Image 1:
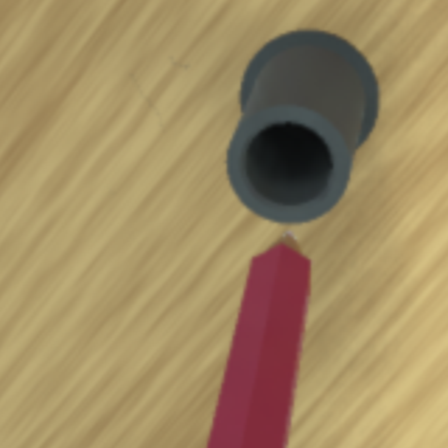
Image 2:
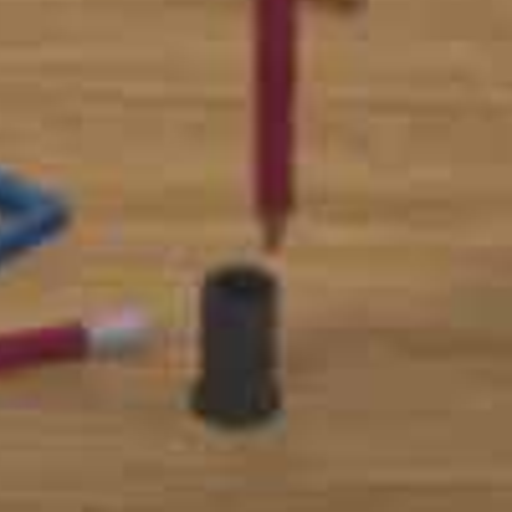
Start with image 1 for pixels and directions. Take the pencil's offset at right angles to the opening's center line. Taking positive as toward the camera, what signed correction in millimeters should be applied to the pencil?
+8.2 mm
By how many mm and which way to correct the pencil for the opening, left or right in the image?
2.6 mm left
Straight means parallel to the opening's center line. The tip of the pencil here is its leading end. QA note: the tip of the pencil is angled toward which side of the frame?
Left
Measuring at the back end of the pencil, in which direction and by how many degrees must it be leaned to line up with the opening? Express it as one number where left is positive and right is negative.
+2°
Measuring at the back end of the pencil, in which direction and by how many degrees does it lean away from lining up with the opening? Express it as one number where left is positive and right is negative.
-2°
